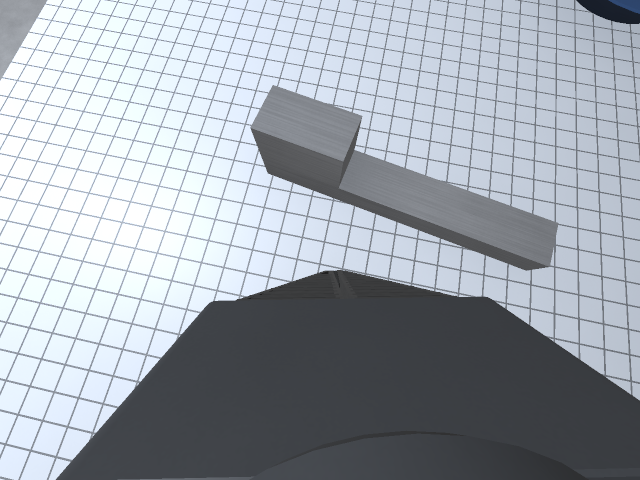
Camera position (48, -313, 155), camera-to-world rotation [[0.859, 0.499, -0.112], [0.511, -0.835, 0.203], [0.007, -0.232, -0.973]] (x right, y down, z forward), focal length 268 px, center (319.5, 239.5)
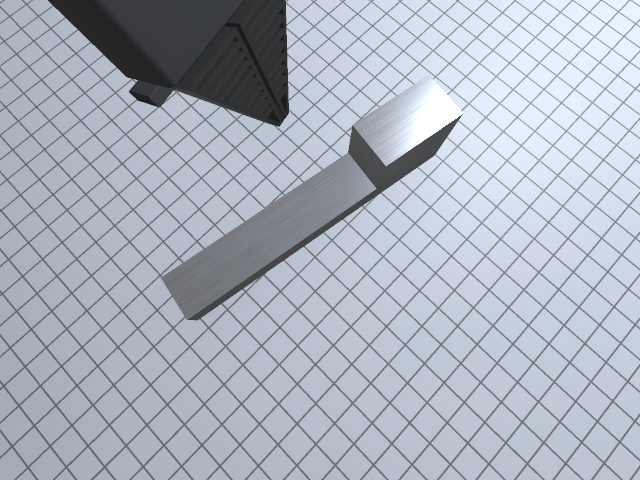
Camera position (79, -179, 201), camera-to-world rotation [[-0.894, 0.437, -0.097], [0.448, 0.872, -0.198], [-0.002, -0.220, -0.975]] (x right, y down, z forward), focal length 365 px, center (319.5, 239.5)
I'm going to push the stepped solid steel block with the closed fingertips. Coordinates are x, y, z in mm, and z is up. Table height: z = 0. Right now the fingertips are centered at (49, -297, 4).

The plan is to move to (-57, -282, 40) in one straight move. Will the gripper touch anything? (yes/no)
no
